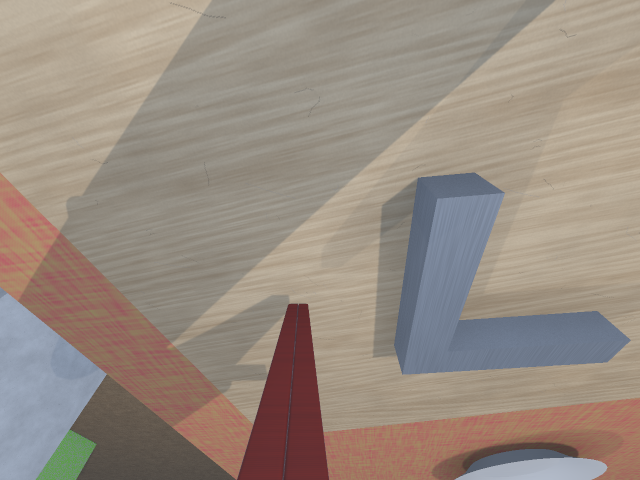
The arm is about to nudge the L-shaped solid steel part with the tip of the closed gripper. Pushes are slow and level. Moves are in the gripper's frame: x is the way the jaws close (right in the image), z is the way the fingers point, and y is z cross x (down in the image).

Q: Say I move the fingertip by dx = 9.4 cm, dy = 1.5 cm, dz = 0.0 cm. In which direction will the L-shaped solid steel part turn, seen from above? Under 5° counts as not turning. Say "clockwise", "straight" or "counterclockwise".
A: straight
